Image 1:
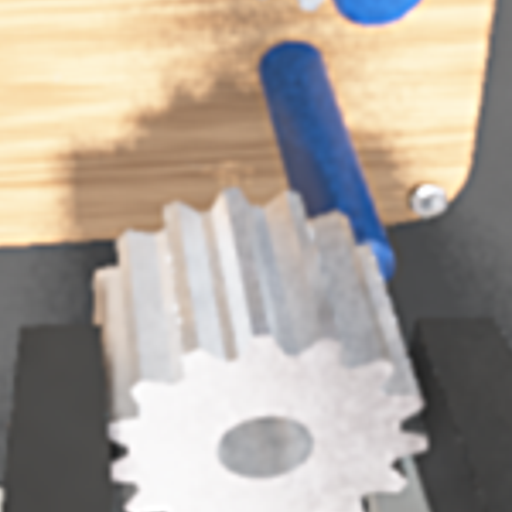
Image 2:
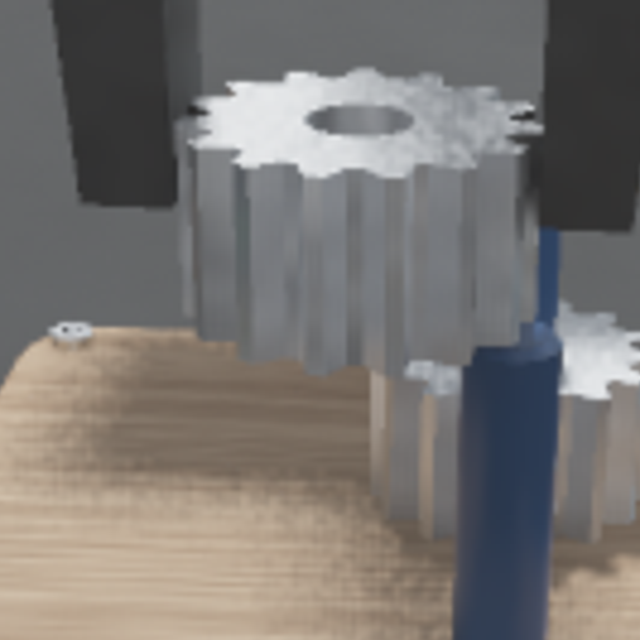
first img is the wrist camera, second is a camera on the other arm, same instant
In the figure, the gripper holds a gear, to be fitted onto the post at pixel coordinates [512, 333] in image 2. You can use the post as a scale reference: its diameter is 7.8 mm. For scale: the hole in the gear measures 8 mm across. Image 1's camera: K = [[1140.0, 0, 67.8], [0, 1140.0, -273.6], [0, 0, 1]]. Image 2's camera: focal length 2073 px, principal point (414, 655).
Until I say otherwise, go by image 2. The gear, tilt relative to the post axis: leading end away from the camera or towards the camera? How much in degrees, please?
0°
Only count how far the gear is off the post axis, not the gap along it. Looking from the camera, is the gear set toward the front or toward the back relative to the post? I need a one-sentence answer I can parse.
It is set toward the back.
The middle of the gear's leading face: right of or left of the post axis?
Left
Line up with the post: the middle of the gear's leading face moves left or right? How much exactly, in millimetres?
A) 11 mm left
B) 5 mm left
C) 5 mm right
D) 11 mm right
D
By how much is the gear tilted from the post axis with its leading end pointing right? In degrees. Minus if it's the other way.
0
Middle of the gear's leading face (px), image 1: (235, 294)
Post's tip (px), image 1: (355, 275)
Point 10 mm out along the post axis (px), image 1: (386, 375)
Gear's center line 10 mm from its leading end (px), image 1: (254, 397)
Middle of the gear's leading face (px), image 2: (359, 308)
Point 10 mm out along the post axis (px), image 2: (517, 204)
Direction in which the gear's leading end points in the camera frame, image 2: [-0.01, 0.86, 0.52]
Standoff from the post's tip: 1 mm
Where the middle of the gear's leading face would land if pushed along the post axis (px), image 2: (359, 326)
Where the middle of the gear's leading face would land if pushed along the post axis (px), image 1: (232, 280)
